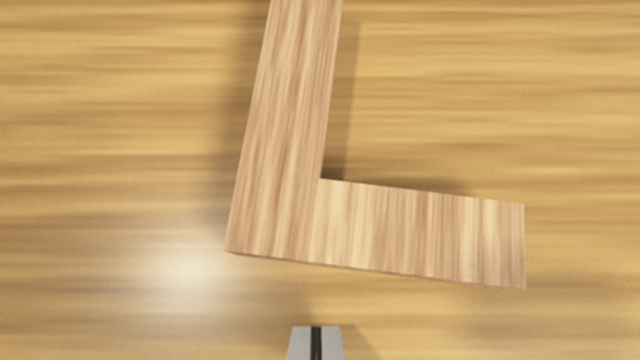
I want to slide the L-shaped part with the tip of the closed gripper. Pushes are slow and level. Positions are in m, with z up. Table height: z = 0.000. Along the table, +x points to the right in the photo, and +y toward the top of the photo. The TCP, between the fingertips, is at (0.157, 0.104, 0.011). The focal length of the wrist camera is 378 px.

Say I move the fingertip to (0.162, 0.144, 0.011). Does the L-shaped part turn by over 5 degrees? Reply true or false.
false
